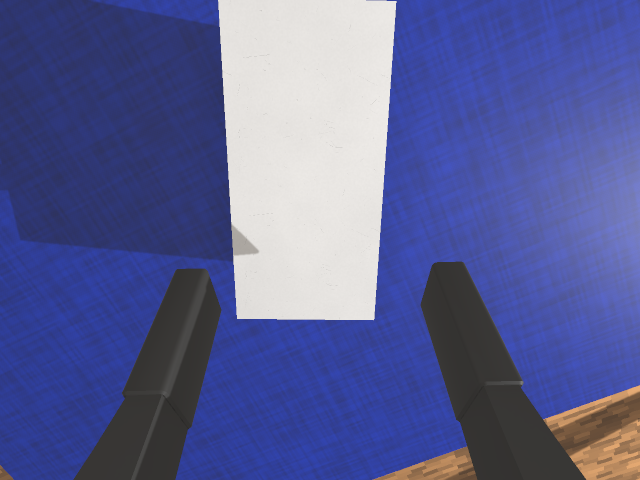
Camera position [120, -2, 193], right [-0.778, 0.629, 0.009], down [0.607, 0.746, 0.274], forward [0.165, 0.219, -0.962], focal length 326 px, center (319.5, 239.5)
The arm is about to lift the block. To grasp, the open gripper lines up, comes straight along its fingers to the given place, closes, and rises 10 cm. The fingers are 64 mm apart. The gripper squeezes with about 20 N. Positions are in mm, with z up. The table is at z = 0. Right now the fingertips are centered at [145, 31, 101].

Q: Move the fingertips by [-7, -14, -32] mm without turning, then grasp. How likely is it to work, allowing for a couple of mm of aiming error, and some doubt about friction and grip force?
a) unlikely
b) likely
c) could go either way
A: c

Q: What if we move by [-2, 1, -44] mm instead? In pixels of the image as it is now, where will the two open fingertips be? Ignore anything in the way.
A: [249, 246] and [397, 242]

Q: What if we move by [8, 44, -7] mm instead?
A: [290, 382] and [468, 377]

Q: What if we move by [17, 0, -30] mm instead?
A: [206, 284] and [366, 280]

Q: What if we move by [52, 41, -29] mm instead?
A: [214, 396] and [358, 392]
